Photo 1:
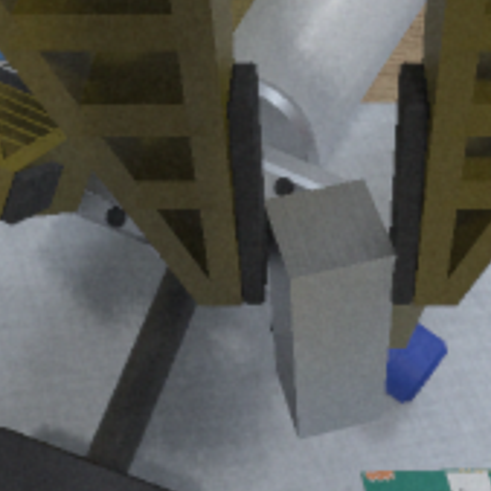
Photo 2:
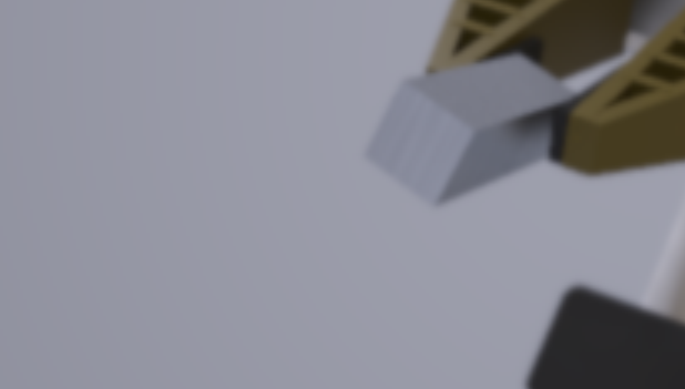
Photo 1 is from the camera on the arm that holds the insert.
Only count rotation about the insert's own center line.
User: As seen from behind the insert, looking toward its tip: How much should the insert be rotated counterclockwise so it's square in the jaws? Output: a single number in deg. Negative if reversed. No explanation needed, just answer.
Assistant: -16
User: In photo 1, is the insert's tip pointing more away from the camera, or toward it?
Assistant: away
